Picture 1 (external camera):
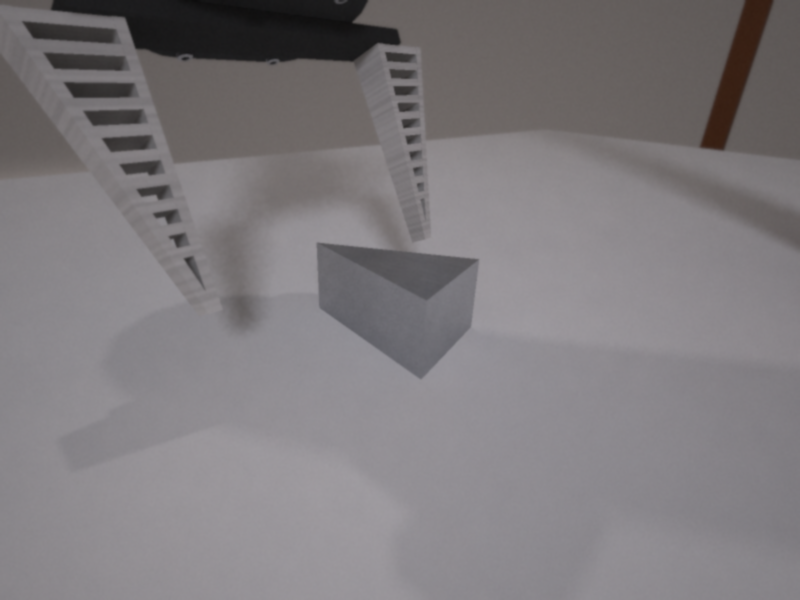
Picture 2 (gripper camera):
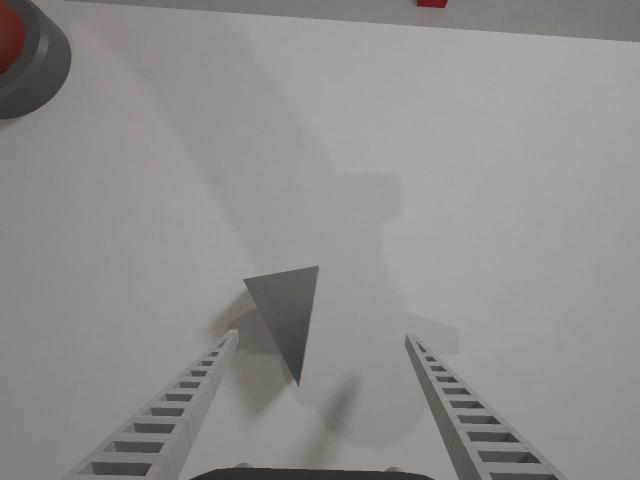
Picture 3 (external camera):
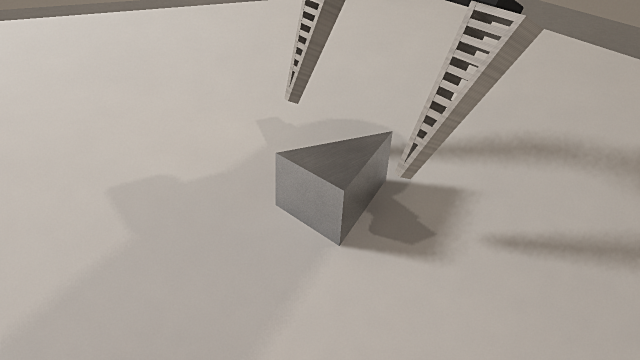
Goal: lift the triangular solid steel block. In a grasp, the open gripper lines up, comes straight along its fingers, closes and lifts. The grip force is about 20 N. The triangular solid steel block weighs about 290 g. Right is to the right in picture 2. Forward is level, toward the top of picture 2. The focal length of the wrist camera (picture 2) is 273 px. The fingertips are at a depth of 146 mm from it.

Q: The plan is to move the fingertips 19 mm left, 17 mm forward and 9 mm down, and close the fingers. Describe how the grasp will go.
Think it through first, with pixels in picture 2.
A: Open fingertips: [212, 301] and [366, 304]
Their height above the table: 19 mm
Way in: clear.
The fingers overlap it by 13 mm from their tips.
Width at the pads: 32 mm
Once gripped, the pads press on it about 20° from head-on.
Weight: about 290 g
Center of mass: [289, 306]
The pads can hold that.
Answer: It's held firmly, and lifts cleanly.
